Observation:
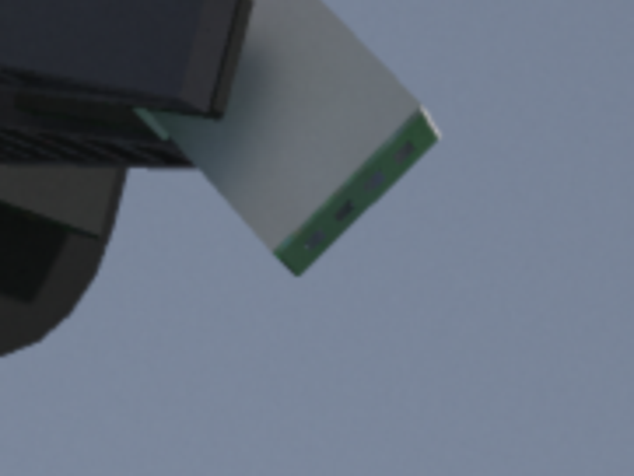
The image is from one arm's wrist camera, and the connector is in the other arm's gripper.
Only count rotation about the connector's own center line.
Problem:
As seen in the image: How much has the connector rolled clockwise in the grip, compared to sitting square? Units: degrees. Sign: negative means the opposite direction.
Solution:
+13.6

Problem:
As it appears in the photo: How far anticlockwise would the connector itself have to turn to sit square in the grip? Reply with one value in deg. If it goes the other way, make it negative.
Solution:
+13.6

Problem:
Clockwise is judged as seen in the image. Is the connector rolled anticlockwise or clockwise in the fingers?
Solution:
Clockwise
